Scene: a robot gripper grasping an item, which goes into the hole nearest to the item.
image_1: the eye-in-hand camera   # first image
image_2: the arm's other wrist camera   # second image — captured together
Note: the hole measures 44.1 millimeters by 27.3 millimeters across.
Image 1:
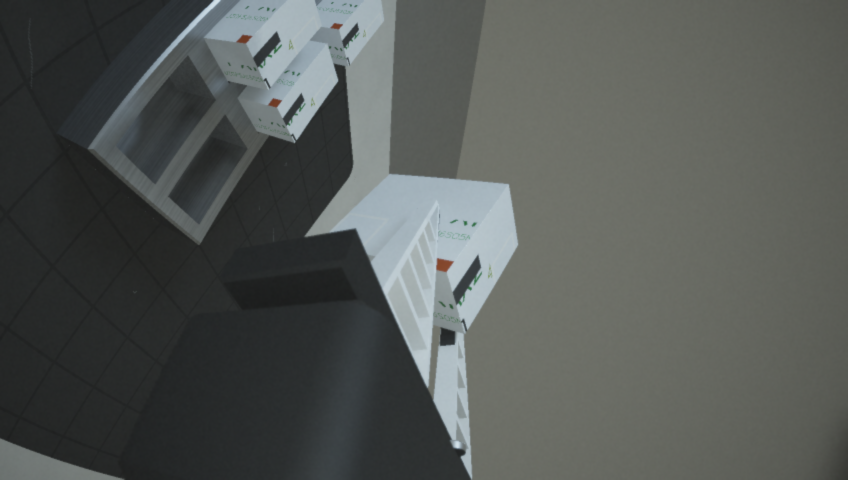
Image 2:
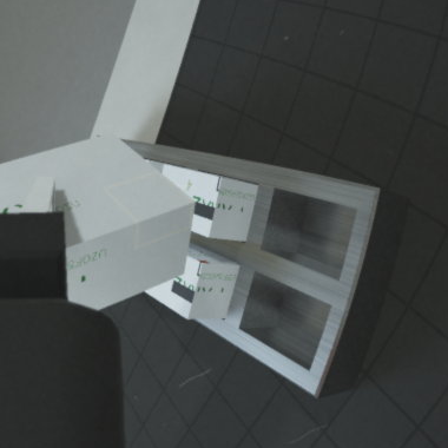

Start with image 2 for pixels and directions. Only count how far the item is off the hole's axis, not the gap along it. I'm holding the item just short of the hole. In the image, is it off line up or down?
up
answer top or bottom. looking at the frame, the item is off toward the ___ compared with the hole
top
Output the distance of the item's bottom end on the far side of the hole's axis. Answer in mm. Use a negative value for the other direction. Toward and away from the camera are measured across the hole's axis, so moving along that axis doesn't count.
0
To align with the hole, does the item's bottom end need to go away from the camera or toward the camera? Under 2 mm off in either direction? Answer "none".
none
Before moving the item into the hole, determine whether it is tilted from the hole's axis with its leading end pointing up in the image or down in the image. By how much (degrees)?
23 deg up
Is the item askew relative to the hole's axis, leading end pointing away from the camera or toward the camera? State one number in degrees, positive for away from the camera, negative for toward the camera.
-3
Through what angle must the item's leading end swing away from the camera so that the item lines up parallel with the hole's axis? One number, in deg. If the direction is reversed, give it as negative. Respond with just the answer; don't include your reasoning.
+3
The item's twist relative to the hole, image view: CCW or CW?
CW
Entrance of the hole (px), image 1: (210, 170)
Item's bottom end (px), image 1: (367, 233)
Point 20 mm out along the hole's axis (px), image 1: (242, 183)
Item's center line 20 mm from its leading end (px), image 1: (411, 241)
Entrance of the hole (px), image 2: (305, 230)
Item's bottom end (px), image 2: (147, 199)
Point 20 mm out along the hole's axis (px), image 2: (275, 226)
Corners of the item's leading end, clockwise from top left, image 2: (112, 132), (195, 201), (184, 274), (111, 198)
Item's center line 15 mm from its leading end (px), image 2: (104, 214)
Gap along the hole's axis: 81 mm
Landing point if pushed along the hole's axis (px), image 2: (306, 224)
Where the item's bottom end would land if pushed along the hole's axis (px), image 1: (213, 172)
